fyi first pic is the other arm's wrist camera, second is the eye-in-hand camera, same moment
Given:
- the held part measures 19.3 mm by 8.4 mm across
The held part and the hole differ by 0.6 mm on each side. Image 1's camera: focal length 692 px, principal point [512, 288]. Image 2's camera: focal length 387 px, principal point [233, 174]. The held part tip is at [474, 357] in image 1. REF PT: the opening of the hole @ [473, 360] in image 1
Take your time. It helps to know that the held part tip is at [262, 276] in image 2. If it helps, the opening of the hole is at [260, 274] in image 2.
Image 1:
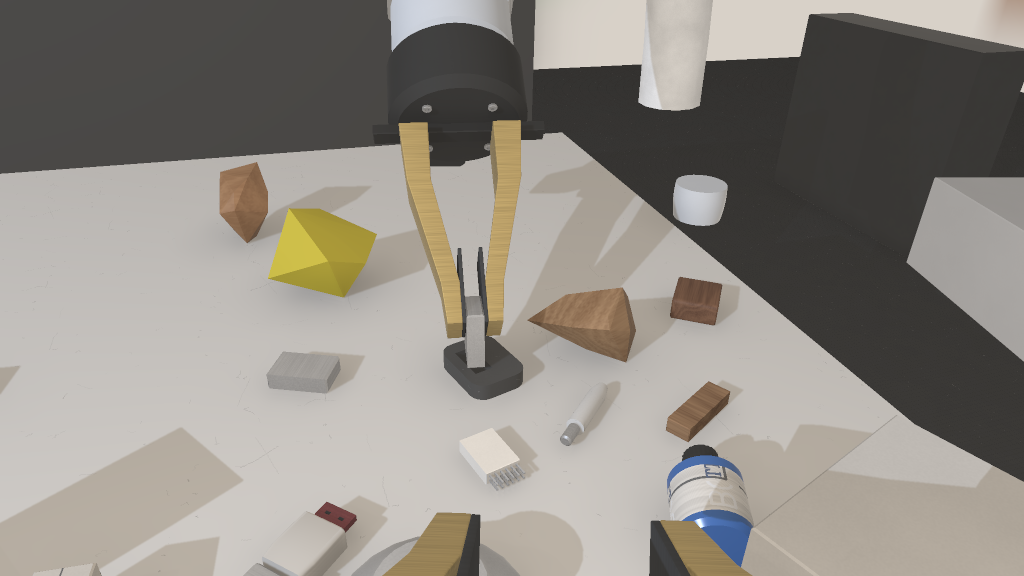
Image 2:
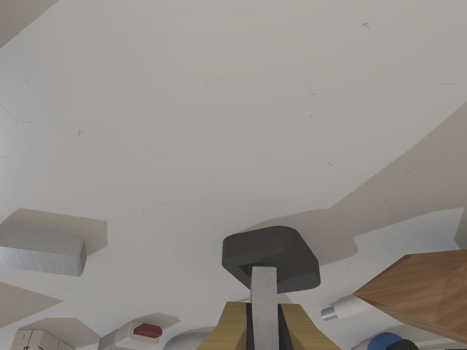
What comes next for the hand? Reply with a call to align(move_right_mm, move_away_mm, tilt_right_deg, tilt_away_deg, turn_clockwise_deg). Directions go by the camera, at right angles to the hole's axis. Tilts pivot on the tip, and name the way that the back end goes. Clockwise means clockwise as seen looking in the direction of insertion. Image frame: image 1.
align(-0.6, -1.1, 0, 0, -26)
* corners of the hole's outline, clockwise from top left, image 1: [454, 353], [471, 347], [492, 367], [475, 373]
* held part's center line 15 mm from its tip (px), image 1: [474, 331]
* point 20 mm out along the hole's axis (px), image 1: [472, 326]
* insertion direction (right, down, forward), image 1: [-0.02, 0.87, 0.49]
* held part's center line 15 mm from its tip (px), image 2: [263, 316]
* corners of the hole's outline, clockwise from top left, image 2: [237, 265], [261, 261], [282, 282], [259, 285]
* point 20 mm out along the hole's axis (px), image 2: [261, 329]
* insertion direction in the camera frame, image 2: [0.03, -0.79, 0.61]
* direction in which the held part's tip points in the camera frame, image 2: [0.04, -0.79, 0.61]
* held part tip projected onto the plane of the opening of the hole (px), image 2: [262, 273]
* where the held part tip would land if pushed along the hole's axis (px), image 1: [474, 359]
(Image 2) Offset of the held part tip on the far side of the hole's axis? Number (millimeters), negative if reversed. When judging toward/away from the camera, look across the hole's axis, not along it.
-1.0
